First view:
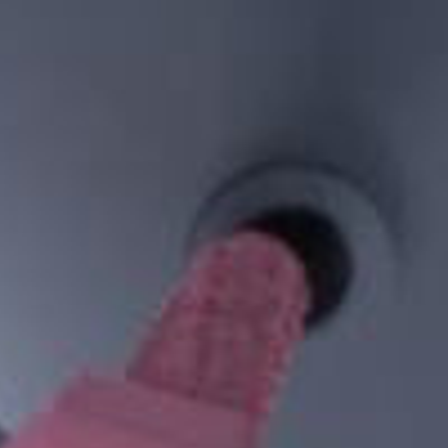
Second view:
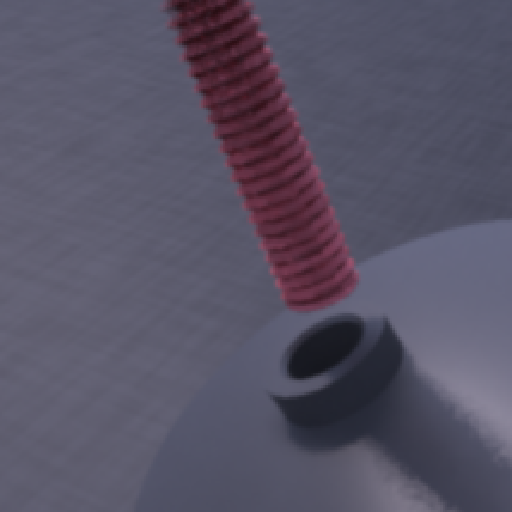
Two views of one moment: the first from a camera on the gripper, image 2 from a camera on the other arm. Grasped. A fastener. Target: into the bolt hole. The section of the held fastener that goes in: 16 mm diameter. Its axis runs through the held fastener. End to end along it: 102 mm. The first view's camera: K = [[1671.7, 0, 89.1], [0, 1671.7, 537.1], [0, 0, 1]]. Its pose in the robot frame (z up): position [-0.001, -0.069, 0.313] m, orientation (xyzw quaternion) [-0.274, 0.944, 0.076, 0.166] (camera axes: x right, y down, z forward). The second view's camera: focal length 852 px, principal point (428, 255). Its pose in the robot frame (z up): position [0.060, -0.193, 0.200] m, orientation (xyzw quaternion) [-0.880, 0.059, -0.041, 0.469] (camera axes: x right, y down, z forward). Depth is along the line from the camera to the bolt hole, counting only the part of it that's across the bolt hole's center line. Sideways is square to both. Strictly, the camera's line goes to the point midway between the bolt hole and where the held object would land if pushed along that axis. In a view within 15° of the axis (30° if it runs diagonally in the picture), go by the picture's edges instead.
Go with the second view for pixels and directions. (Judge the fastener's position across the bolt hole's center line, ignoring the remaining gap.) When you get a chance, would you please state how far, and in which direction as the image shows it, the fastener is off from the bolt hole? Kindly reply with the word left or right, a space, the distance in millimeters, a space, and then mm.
right 6 mm
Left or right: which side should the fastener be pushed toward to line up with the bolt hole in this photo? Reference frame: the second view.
left
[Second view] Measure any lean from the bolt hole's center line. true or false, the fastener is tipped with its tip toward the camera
true
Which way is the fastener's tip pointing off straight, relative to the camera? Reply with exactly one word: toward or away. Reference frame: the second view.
toward
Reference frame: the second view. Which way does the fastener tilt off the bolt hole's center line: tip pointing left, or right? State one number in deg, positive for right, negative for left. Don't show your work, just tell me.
-10
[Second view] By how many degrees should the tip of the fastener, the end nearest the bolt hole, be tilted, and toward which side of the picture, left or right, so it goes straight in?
10° to the right
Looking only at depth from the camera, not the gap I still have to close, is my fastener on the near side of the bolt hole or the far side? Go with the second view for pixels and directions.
It's on the far side.
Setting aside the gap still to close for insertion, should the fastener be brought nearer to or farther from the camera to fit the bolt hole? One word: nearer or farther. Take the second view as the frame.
nearer
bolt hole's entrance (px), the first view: (290, 272)
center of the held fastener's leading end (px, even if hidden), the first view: (248, 290)
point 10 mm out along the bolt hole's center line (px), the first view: (296, 290)
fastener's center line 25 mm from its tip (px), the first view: (223, 339)
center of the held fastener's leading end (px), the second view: (323, 292)
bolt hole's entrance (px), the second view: (322, 345)
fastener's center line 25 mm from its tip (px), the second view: (277, 179)
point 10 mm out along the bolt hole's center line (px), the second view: (297, 308)
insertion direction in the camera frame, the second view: [0.43, 0.78, 0.46]
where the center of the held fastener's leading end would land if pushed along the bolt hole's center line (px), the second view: (344, 326)
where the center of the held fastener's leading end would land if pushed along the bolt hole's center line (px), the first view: (244, 274)
